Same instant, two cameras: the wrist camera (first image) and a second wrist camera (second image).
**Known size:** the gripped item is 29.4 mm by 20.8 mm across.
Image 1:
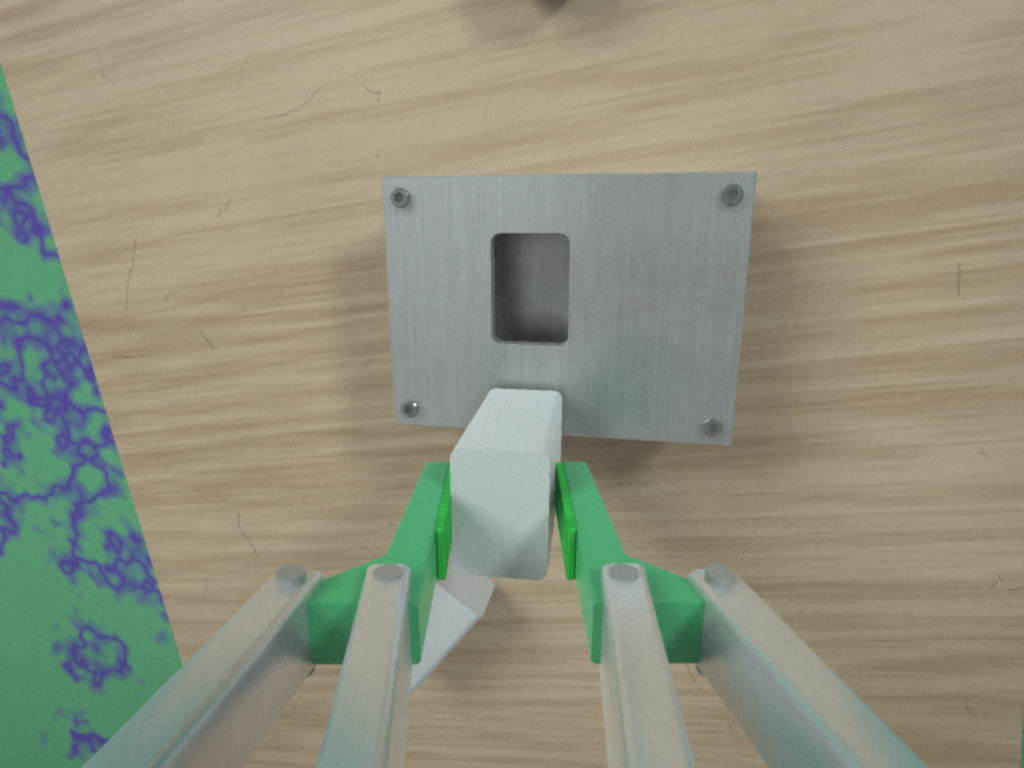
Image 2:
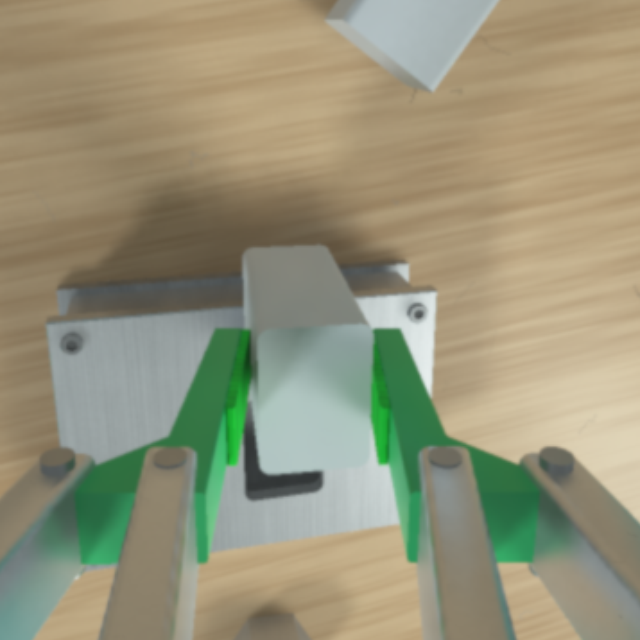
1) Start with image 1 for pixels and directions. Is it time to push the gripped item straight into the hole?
Not yet. Tilt the gripped item's rear end 4.0 deg left, pivoting on its leading end. Move the gripped item 0.7 mm right and 41.8 mm up in the image. Then guide it straight in.
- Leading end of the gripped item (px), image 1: (524, 439)
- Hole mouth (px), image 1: (529, 290)
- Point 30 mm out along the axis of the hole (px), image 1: (506, 304)
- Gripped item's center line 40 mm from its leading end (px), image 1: (504, 500)
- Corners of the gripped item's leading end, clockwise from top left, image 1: (488, 388), (562, 391), (559, 489), (488, 485)
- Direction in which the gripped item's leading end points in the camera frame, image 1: [0.13, -0.25, 0.96]
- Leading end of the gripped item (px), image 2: (286, 303)
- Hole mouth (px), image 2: (284, 448)
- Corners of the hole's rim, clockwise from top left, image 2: (241, 401), (323, 392), (323, 491), (245, 502)
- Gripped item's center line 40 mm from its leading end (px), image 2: (310, 381)
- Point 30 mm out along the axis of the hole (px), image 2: (307, 521)
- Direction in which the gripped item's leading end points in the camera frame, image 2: [-0.15, -0.29, 0.95]
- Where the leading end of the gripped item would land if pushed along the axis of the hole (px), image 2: (284, 299)
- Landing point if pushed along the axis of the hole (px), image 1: (526, 436)
